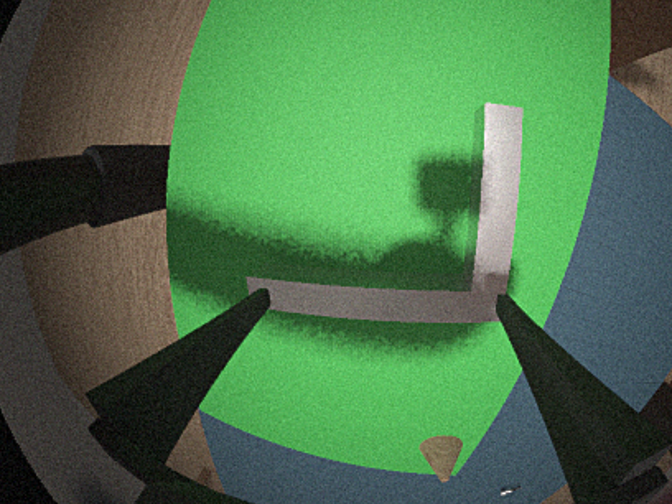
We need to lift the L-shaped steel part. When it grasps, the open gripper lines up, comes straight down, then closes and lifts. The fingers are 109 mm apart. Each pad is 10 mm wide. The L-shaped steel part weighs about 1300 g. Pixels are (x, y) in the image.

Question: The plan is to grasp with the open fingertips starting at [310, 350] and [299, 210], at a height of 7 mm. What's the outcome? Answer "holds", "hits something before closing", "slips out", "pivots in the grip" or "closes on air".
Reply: pivots in the grip
